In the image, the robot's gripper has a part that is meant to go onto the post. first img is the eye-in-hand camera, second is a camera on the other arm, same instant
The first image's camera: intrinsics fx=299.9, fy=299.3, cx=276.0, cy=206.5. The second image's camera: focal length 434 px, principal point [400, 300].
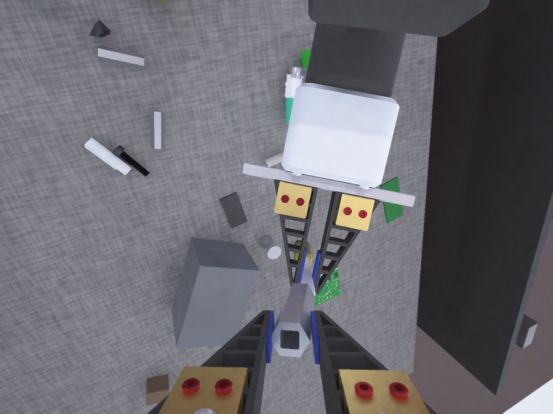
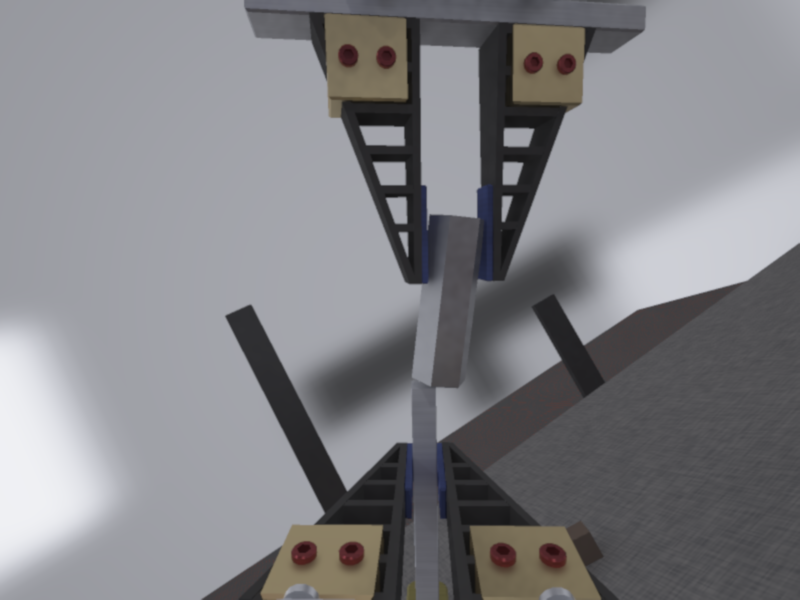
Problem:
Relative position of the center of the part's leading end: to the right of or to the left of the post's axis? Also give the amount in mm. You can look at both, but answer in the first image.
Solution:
Left, 3.6 mm
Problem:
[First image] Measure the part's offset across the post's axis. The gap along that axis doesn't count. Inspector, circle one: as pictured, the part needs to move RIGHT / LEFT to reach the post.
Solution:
Right
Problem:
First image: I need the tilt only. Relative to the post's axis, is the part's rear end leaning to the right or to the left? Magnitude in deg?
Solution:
Left, 7°
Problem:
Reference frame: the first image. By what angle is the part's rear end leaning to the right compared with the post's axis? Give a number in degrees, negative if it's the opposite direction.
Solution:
-7
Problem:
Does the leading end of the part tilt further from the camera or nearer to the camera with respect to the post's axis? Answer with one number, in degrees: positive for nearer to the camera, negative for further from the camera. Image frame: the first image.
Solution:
-2
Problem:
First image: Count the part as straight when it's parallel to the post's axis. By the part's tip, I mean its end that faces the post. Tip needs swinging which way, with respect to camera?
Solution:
Toward the camera.
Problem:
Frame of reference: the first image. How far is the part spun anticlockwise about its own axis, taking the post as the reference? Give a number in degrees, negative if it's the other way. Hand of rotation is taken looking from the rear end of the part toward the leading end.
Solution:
12
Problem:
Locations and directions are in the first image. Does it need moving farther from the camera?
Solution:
Yes.
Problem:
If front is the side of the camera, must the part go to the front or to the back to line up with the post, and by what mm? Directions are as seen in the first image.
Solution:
To the back, 1.8 mm.
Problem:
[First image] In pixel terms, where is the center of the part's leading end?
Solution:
[300, 295]
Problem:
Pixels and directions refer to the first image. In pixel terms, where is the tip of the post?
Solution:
[308, 297]
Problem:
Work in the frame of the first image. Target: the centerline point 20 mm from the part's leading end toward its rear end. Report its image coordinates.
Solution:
[296, 313]
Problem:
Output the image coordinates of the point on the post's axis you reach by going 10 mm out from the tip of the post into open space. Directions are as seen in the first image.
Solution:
[309, 306]
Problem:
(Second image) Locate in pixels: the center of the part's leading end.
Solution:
[438, 379]
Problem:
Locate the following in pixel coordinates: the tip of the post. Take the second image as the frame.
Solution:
[423, 384]
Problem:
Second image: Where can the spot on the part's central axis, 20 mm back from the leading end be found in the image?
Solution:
[447, 303]
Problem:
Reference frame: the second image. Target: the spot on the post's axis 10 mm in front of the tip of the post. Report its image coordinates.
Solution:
[422, 347]
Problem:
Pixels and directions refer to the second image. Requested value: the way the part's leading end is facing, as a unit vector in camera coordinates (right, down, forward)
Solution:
[-0.10, 0.98, 0.15]
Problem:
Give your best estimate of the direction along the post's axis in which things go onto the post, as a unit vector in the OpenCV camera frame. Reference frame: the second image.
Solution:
[0.03, 0.99, 0.14]
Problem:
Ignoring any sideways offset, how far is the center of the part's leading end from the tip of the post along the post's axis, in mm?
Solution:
1.5 mm
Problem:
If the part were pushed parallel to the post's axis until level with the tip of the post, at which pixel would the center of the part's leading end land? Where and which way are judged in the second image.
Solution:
[438, 385]
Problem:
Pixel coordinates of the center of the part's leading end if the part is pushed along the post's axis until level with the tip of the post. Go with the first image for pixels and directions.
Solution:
[300, 294]
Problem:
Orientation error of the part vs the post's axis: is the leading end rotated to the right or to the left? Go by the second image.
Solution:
Left
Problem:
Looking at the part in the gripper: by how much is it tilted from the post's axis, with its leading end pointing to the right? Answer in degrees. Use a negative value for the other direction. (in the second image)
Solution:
-7
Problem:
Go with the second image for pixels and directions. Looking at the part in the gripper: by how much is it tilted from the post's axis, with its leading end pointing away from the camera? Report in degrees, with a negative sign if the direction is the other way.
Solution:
0
